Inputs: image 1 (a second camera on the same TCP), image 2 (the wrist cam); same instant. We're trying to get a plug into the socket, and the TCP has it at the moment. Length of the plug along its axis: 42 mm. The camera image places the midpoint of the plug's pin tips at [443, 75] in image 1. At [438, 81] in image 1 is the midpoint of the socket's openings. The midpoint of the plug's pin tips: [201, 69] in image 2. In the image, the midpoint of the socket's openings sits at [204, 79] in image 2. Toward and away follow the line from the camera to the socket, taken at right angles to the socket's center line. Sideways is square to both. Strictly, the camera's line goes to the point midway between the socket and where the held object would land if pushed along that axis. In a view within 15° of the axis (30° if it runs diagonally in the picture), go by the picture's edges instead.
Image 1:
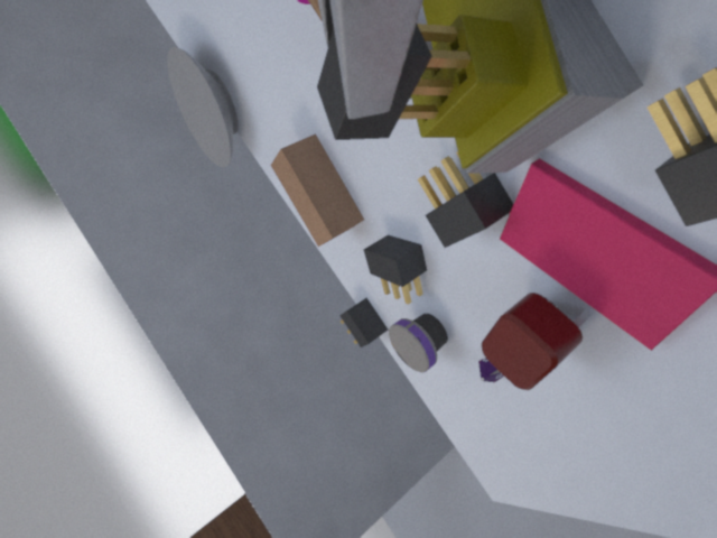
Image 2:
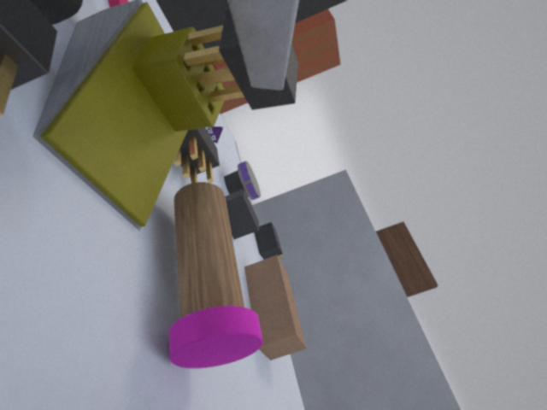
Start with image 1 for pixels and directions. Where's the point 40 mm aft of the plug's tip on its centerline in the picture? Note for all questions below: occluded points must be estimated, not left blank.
[343, 72]
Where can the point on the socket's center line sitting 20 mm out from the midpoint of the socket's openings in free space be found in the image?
[391, 77]
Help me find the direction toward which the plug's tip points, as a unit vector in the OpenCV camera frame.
[0.91, -0.15, 0.39]
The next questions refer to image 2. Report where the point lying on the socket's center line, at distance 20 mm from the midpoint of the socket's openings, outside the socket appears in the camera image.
[241, 72]
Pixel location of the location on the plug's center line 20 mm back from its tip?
[240, 61]
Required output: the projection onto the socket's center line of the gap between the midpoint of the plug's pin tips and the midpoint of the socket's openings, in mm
1 mm
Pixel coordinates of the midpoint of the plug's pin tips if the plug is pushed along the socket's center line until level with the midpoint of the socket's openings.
[200, 69]
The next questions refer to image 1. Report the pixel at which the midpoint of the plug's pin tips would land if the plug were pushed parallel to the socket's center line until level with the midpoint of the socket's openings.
[445, 75]
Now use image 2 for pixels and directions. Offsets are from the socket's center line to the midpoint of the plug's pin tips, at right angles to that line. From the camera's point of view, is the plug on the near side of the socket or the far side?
The near side.
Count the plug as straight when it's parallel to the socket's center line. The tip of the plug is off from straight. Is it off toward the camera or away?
toward
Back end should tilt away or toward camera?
toward
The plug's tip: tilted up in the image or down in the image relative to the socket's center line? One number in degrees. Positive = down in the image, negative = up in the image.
0.1
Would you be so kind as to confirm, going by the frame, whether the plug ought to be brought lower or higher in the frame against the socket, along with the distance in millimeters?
Lower, 4 mm
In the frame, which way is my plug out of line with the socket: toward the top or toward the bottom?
top
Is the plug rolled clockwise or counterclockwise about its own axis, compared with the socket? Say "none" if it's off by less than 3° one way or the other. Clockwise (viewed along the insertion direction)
counterclockwise
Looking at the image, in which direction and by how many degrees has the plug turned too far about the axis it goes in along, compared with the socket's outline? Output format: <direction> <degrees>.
counterclockwise 12.0
